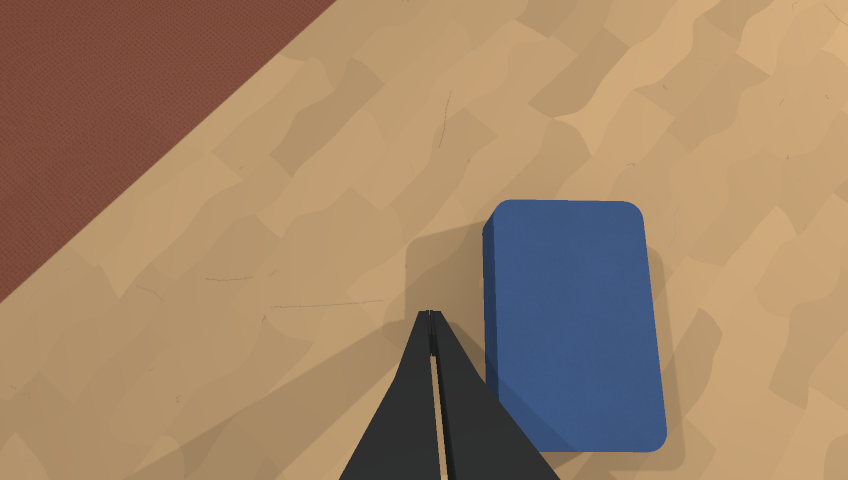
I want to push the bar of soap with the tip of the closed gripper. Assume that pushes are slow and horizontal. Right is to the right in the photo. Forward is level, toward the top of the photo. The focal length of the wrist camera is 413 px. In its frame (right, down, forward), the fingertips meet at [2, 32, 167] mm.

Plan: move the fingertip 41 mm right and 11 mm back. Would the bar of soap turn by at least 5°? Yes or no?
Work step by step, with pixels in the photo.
The push goes from [429, 320] to [532, 348].
In the photo, it goes mostly right.
The center of mass is at [563, 319]. Projected to the push's height, it's at [556, 319].
The push's line passes below the center of mass.
Pushing right, below the center of mass, turns it counterclockwise.
Answer: Yes

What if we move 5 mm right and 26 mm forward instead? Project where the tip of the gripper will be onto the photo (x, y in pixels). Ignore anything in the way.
[440, 258]

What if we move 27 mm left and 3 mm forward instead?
[361, 313]
